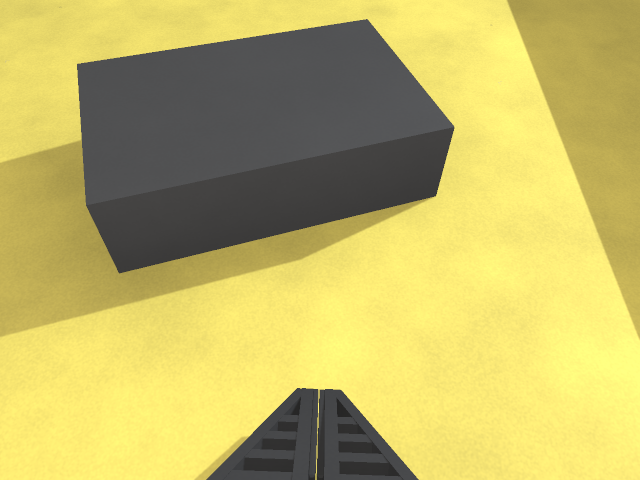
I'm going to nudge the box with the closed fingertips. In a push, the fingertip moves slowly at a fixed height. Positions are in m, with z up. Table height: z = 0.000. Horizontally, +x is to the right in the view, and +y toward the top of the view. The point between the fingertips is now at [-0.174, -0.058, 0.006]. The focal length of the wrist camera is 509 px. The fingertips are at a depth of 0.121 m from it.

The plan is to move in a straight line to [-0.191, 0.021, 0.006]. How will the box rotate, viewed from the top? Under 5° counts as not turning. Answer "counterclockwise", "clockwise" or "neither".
neither

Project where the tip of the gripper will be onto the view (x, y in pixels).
[268, 174]

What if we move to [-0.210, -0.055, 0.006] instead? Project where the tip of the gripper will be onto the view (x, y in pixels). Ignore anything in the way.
[166, 386]
